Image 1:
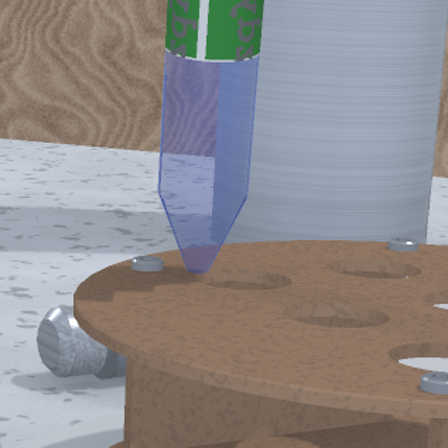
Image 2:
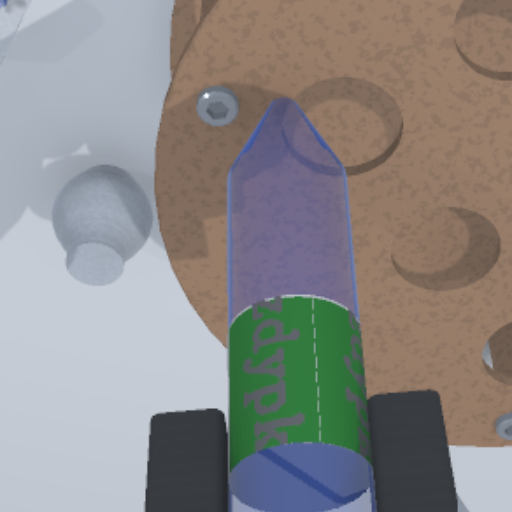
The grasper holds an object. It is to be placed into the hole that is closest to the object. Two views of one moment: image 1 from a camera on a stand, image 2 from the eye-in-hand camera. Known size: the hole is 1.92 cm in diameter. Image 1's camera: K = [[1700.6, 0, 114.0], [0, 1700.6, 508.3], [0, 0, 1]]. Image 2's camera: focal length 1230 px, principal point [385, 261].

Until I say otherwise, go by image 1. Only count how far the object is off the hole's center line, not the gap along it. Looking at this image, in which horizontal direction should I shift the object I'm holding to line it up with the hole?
To the right.
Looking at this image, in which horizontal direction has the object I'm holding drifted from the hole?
To the left.
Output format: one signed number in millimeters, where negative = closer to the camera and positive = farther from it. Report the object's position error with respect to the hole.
4.8
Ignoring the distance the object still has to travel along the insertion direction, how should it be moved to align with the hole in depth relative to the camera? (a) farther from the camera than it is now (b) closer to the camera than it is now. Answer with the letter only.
b
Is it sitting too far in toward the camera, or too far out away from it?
Too far out away from it
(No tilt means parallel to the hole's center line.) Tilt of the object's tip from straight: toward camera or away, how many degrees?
Away, 9.3°
